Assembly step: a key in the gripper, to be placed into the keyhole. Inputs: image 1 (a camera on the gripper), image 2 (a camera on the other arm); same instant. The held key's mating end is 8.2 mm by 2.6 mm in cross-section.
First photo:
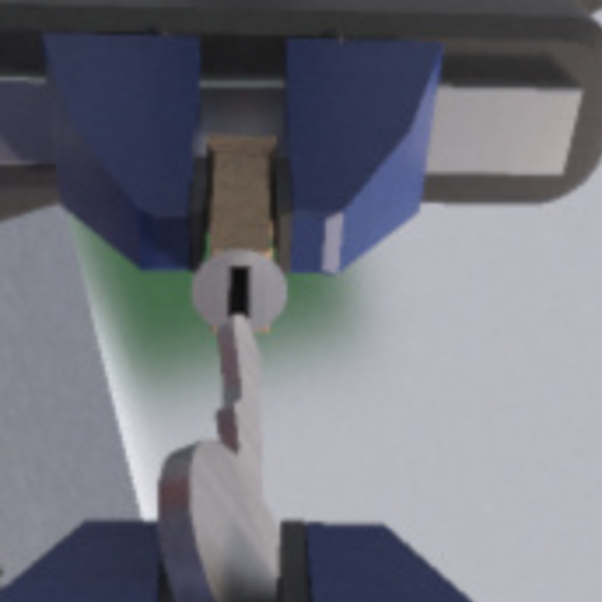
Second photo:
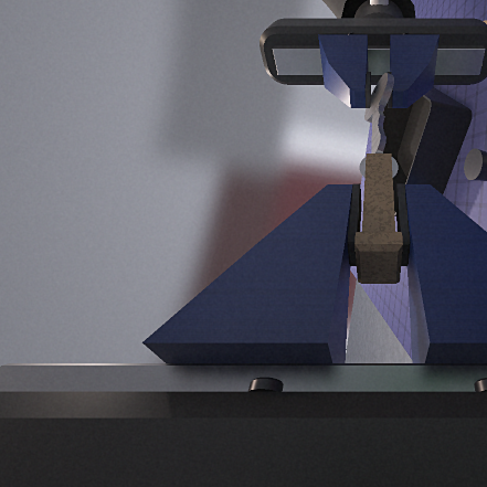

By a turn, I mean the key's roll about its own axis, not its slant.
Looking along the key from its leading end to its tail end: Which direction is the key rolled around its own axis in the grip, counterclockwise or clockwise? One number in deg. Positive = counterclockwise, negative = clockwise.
-27.7
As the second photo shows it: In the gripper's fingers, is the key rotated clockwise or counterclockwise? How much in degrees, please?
Clockwise, 27.7°
